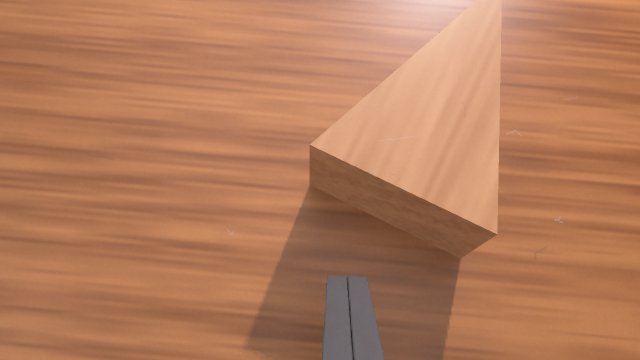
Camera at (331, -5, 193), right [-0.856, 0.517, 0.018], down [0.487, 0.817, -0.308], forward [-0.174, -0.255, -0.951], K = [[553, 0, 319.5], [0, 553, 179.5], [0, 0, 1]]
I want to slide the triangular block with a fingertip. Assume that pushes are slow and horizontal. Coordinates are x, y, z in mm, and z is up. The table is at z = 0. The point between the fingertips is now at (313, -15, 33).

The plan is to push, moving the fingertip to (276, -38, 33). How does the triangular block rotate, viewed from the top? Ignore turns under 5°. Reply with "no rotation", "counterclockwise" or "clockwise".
no rotation

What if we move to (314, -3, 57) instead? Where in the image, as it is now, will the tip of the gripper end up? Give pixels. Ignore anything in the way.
(376, 327)

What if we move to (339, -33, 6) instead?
(246, 297)
